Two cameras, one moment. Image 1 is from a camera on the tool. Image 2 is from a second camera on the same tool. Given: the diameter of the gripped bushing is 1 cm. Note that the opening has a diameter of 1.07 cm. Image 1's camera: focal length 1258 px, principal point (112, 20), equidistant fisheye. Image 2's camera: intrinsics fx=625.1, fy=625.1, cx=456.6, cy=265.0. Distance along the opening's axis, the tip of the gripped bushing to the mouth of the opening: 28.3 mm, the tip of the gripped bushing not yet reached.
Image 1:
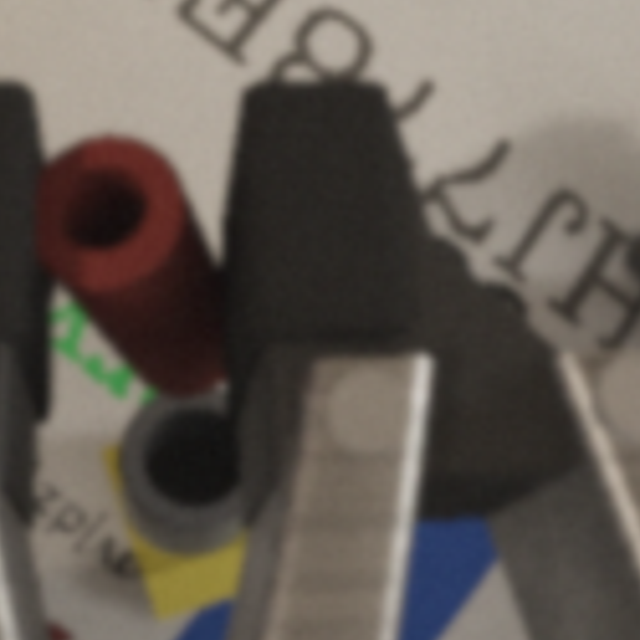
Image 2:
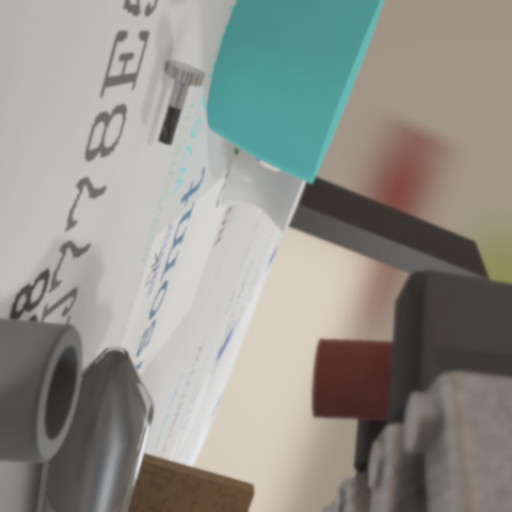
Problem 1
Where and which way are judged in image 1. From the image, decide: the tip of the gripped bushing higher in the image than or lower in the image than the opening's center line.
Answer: Higher

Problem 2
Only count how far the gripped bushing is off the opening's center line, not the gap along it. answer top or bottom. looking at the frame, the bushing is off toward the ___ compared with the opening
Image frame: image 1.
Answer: top

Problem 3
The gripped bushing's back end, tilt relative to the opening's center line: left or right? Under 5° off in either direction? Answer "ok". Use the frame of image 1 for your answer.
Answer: Left

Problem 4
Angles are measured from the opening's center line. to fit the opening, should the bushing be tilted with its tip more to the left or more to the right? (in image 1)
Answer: left

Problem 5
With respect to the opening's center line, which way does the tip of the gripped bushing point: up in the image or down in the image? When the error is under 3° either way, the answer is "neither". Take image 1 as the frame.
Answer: neither

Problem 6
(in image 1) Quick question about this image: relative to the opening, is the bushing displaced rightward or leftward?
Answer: It's displaced leftward.

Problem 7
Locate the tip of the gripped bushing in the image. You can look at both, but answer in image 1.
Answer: (184, 338)

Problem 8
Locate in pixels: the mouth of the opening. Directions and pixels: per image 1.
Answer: (195, 456)

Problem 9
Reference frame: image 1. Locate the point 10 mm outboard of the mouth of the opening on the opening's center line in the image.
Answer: (199, 433)

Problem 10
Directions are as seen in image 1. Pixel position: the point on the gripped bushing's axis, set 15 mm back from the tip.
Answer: (147, 279)

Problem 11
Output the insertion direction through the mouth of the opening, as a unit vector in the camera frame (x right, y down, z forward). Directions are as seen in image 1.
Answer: [0.02, 0.54, 0.84]

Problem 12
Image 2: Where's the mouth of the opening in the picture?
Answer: (62, 392)

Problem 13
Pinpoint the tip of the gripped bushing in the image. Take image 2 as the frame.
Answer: (317, 377)

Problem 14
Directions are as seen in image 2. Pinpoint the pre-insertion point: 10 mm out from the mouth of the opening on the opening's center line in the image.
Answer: (156, 398)

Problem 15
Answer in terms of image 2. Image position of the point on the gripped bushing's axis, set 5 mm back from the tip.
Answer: (356, 379)

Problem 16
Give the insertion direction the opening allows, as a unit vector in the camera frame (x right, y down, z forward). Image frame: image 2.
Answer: [-0.95, -0.13, -0.28]

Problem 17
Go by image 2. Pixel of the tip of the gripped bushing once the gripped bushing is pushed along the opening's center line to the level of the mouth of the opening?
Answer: (66, 358)

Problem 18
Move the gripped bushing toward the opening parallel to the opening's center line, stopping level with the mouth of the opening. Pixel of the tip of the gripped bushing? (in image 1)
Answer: (175, 424)

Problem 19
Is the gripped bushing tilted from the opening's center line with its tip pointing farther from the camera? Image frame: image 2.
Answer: Yes

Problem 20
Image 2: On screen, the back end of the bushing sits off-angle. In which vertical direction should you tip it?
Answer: Down

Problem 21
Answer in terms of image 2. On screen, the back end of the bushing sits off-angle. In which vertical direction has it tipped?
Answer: Up
